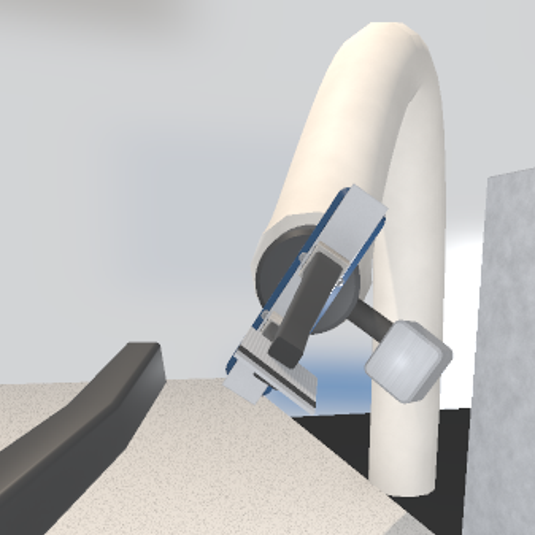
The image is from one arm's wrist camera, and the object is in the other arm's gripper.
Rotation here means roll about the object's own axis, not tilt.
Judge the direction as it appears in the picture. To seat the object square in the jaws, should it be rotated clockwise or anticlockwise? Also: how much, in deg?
Anticlockwise, 4.9°
